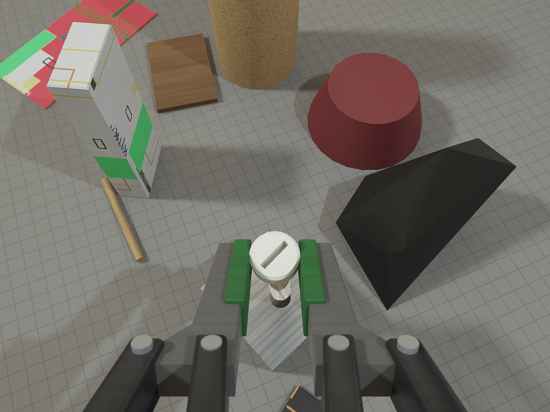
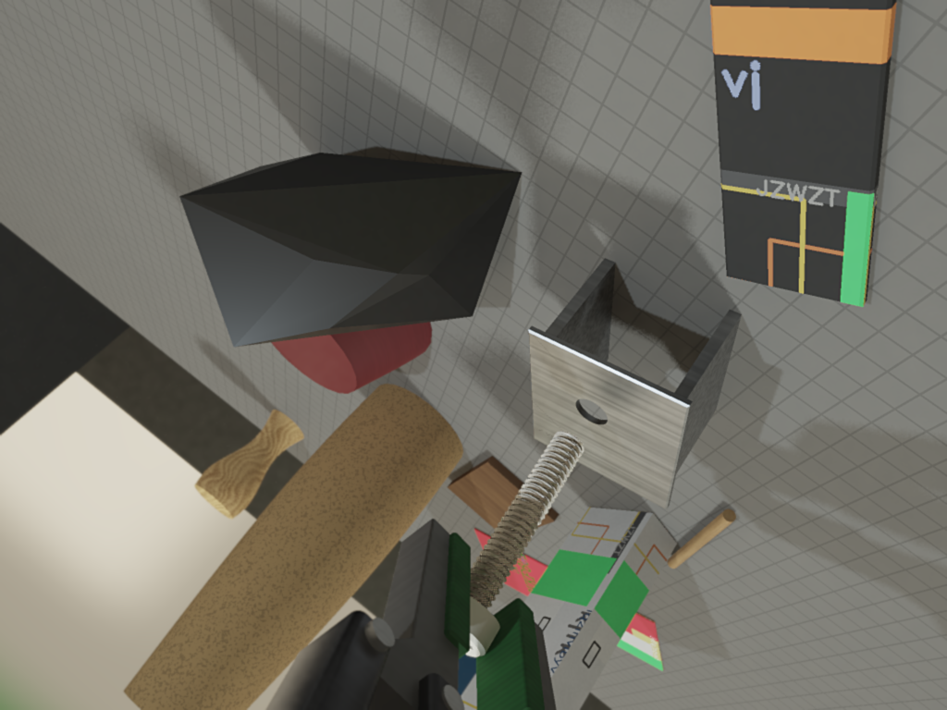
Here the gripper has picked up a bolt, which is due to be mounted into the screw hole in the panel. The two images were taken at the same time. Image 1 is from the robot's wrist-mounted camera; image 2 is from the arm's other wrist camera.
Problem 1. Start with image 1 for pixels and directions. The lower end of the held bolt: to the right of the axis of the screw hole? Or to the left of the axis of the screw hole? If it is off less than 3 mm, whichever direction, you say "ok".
ok

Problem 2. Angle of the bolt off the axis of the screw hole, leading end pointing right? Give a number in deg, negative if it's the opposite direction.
2

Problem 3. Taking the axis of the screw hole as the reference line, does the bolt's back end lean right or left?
Left
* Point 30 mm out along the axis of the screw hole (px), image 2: [522, 507]

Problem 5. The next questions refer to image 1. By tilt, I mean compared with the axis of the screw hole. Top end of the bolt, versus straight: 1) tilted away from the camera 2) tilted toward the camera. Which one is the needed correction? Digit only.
1

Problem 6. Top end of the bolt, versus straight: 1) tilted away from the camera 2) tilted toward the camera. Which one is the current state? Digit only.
2
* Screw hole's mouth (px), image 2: [591, 412]
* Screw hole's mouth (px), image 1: [280, 297]
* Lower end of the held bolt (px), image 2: [569, 441]
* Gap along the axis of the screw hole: 9.9 mm
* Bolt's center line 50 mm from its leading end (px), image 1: [274, 256]
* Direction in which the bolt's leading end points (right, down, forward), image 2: [0.52, -0.68, 0.52]
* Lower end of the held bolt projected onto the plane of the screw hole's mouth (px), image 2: [591, 412]
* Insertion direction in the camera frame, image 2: [0.58, -0.67, 0.46]
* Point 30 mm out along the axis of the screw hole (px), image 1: [280, 275]
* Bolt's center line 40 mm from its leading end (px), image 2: [482, 584]
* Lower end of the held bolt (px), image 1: [280, 290]
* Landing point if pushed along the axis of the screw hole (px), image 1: [280, 297]

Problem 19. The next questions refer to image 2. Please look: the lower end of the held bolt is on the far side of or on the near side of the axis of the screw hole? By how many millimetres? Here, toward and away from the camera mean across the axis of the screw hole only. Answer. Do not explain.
Far side, 0.1 mm
